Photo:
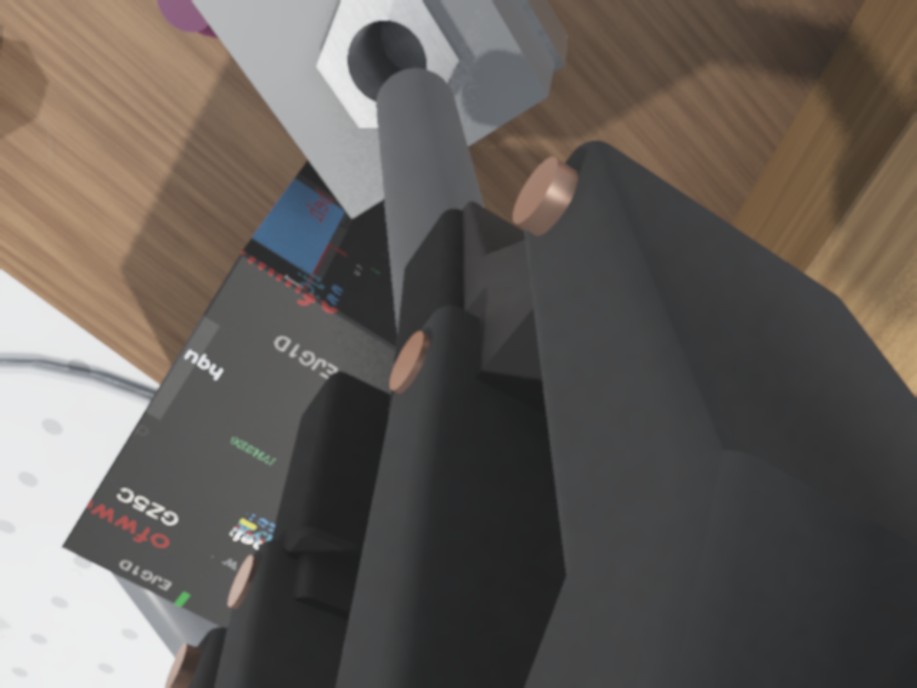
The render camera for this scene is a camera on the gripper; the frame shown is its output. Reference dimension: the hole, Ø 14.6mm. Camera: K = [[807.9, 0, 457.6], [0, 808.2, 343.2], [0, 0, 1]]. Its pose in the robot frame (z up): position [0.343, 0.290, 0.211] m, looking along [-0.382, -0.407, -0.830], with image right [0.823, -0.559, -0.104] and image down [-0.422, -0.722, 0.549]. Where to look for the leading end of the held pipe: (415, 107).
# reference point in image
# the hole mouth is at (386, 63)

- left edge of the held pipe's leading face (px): (375, 110)
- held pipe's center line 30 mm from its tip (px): (432, 200)
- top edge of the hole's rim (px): (384, 19)
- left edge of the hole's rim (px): (346, 62)
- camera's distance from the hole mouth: 15.2 cm
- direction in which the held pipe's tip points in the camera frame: [-0.12, -0.65, 0.75]
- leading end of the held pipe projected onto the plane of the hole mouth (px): (428, 91)
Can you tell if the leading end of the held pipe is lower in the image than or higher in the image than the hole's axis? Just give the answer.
lower
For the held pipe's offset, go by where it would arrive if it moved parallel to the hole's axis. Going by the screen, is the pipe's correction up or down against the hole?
The correction is up on the screen.
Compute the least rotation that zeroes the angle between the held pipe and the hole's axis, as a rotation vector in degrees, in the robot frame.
[-17, -6, 0]
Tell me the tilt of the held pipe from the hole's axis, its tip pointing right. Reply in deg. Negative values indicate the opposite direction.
-14.8
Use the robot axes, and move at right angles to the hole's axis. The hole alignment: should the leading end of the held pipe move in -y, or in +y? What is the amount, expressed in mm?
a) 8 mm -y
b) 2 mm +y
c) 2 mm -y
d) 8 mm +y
d
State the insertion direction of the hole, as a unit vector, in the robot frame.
[0.00, -0.07, -1.00]
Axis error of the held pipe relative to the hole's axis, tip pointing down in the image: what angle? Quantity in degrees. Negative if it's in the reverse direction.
-10.7
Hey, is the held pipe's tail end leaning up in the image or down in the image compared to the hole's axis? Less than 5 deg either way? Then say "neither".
down
